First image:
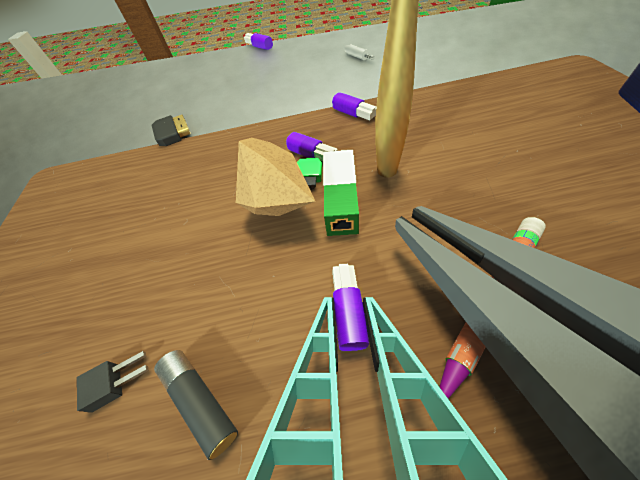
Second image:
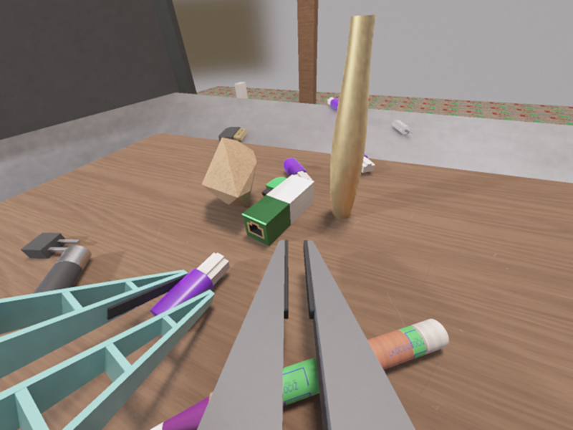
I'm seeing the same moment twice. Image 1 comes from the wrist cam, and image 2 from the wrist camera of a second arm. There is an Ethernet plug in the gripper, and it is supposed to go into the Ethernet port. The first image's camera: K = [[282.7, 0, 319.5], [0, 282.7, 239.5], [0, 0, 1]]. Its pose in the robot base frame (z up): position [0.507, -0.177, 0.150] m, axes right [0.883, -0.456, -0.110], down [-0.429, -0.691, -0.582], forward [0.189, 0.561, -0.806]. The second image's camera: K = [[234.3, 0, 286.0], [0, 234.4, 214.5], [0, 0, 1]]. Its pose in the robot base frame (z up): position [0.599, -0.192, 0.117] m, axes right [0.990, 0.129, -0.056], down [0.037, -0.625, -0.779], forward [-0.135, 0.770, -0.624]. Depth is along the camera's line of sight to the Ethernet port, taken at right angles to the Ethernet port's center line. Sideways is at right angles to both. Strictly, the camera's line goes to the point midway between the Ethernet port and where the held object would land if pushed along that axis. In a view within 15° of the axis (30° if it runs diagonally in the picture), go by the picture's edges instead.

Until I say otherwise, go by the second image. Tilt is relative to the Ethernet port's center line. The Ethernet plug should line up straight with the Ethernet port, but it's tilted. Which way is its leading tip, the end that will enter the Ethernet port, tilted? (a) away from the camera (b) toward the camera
a
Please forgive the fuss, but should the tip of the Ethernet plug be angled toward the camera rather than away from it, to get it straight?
Yes
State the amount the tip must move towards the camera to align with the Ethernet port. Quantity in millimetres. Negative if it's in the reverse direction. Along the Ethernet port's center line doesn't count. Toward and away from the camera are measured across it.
1.4
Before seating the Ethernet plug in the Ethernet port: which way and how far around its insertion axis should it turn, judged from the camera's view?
counterclockwise 6°
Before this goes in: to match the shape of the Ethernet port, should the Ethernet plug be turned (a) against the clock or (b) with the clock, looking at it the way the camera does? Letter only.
a
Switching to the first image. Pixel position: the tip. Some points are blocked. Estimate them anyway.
[342, 268]
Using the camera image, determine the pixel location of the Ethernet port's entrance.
[342, 225]
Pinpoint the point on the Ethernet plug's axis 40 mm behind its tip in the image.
[353, 339]
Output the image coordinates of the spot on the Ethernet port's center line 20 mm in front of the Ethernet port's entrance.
[343, 252]
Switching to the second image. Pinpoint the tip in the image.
[222, 260]
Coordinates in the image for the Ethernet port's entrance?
[255, 230]
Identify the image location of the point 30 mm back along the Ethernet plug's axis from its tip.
[182, 299]
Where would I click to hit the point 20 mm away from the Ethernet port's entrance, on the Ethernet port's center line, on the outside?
[234, 248]
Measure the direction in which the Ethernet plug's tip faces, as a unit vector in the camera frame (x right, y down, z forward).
[0.50, -0.55, 0.66]
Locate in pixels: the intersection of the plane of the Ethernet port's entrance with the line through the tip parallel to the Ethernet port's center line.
[254, 231]
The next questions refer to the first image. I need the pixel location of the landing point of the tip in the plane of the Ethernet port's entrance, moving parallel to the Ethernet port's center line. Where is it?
[340, 226]
